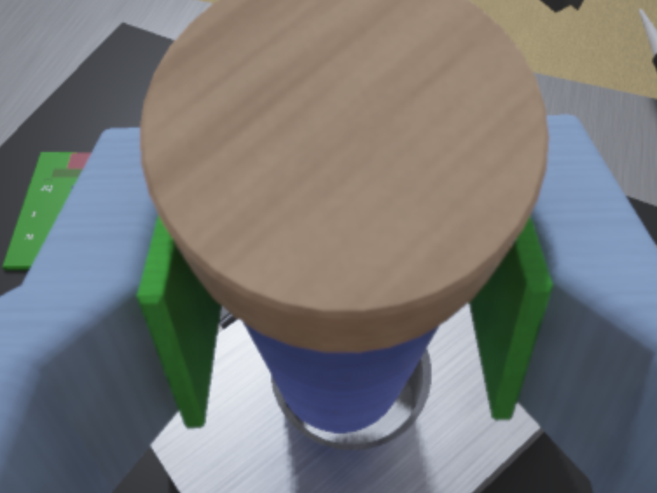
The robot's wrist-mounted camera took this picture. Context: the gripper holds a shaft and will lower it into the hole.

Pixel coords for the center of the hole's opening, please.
[351, 367]
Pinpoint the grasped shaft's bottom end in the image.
[340, 366]
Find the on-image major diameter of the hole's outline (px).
146
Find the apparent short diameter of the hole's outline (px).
139
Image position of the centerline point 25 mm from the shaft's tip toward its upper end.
[340, 345]
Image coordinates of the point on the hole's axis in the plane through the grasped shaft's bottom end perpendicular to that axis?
[351, 360]
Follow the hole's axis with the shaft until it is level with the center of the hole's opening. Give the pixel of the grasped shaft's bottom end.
[340, 373]
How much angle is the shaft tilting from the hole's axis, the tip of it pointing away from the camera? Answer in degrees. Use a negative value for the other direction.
11
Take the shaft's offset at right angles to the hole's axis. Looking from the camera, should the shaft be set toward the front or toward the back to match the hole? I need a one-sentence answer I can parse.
It should be set toward the back.
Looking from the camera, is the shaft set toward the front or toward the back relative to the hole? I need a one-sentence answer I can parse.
It is set toward the front.
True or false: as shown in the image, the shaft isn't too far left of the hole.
False
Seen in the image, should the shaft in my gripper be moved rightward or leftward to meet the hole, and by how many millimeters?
Rightward, 2.7 mm
